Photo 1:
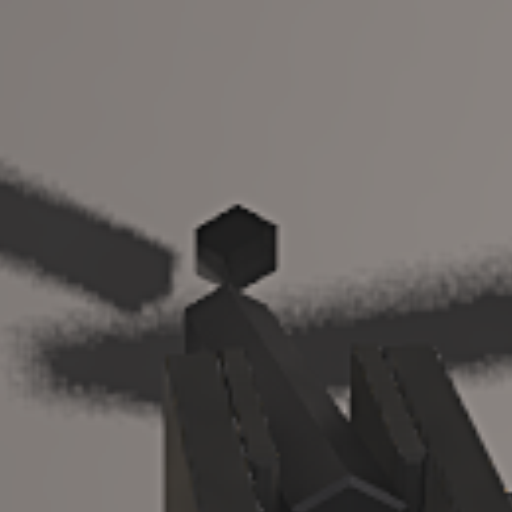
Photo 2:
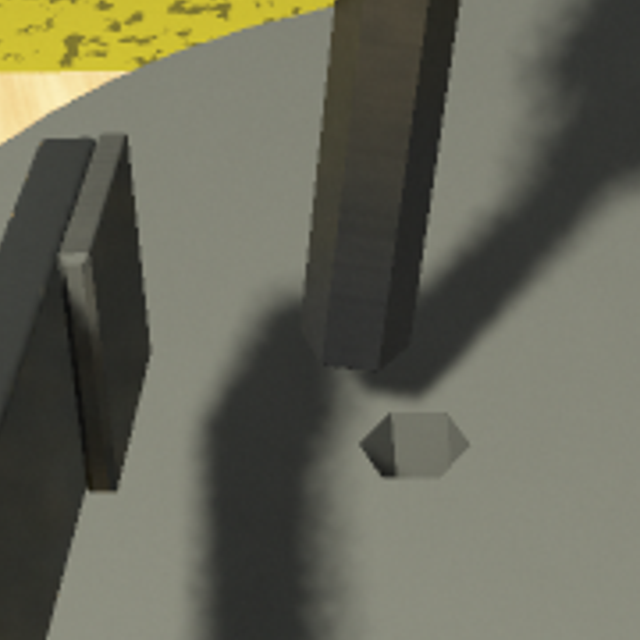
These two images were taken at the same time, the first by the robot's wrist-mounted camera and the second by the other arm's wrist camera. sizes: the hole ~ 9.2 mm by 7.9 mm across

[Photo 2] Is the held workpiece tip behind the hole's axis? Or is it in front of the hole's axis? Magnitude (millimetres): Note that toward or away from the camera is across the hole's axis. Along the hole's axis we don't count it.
2.6 mm behind
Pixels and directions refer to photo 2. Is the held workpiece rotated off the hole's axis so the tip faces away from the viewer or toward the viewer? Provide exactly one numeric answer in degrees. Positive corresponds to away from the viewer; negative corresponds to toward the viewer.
+2.2
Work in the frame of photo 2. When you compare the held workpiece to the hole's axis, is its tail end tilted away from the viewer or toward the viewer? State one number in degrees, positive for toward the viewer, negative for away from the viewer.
+2.2
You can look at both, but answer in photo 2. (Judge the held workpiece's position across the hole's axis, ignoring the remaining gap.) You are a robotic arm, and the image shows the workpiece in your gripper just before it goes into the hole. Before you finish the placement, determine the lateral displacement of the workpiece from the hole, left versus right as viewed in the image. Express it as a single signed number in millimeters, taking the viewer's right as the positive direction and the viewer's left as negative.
-4.1 mm
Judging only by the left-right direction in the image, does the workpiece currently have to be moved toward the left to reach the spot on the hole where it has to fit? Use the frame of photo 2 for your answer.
No
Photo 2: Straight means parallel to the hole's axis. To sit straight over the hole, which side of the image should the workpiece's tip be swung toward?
Right
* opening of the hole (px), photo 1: [235, 249]
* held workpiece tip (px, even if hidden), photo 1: [224, 328]
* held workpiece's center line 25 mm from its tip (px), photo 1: [261, 390]
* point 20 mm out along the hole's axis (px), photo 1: [261, 327]
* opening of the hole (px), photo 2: [414, 444]
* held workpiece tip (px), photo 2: [354, 342]
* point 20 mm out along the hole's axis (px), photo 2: [398, 245]
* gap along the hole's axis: 9.0 mm
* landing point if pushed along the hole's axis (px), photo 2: [362, 427]
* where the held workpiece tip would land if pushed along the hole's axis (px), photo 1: [214, 293]
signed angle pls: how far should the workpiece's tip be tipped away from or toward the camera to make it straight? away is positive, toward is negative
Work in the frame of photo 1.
-9.3°
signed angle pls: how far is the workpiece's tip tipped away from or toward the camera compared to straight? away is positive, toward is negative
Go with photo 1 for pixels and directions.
+9.3°
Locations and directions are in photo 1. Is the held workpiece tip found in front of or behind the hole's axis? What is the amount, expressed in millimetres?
3.7 mm behind
